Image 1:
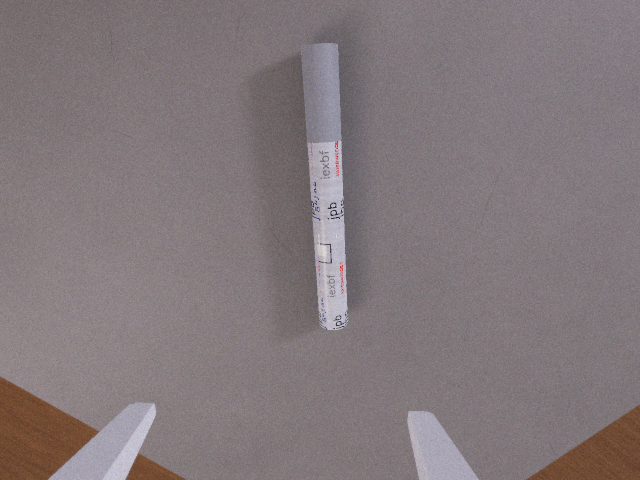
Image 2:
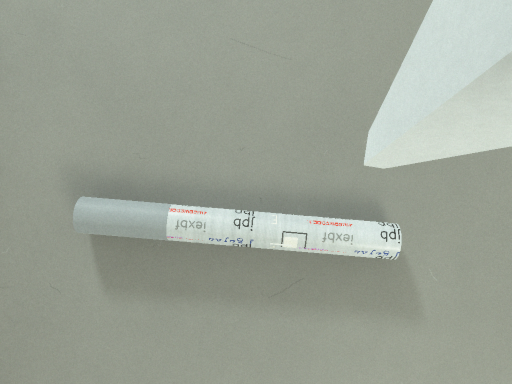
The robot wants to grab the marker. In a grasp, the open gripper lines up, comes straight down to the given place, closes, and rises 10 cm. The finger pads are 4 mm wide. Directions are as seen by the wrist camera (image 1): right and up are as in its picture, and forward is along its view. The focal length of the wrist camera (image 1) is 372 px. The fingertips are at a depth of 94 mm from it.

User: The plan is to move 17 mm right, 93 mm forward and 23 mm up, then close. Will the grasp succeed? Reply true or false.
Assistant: false

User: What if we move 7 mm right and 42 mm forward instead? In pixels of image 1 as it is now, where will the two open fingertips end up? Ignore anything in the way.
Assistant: (225, 356) and (400, 361)

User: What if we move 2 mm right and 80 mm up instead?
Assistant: (163, 92) and (415, 97)
